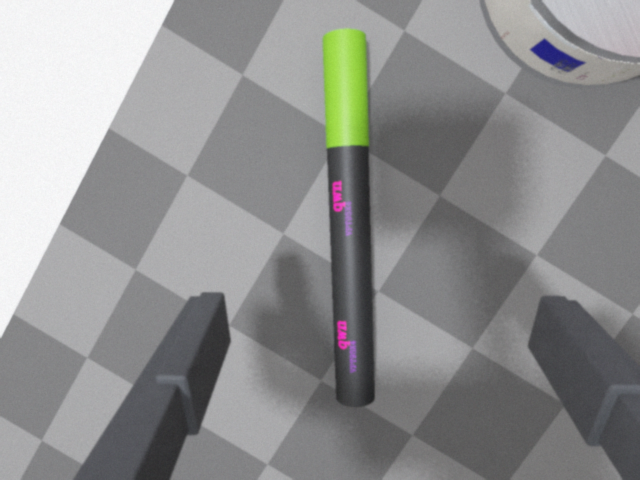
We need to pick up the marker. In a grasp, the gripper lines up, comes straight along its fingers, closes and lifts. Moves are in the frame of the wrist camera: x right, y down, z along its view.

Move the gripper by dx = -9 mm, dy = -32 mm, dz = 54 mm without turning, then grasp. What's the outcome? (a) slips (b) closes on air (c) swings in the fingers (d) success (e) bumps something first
d
